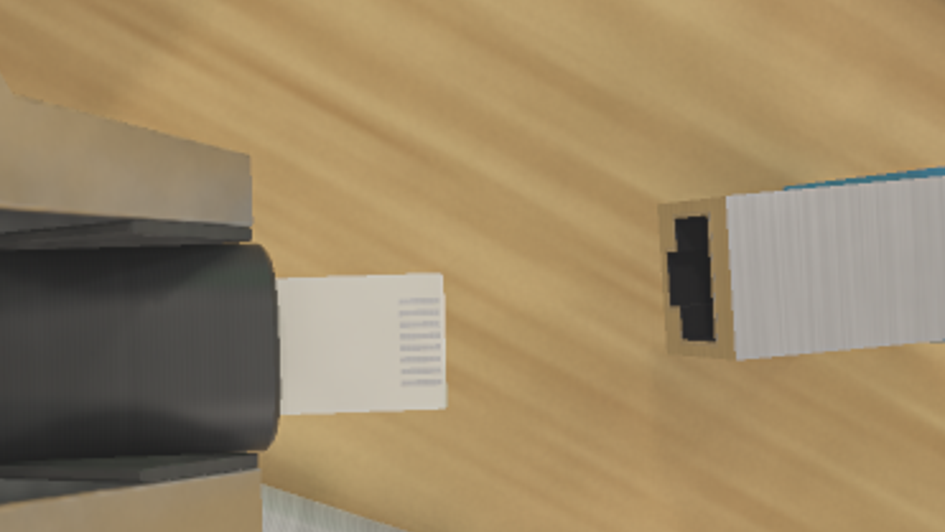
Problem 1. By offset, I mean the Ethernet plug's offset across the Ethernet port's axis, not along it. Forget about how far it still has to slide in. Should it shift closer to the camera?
No
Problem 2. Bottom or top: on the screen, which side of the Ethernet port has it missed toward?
bottom
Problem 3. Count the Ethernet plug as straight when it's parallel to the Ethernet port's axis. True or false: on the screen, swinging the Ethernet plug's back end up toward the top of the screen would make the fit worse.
True
